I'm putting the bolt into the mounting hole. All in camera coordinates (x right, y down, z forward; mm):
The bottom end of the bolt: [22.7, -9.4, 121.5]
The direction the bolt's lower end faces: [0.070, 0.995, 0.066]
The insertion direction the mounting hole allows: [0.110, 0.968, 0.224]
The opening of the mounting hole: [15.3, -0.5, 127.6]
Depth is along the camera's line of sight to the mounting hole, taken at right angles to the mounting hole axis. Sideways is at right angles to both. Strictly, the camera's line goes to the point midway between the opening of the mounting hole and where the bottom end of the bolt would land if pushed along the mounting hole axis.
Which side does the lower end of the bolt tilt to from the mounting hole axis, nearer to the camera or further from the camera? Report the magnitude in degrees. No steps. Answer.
9.5° nearer

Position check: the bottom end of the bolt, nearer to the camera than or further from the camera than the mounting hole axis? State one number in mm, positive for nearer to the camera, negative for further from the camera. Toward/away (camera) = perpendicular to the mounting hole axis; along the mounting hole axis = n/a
+2.8

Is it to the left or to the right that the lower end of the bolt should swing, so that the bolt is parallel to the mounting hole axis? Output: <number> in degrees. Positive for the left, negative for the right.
-1.0

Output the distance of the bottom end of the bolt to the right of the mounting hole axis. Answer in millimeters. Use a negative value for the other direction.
+8.9
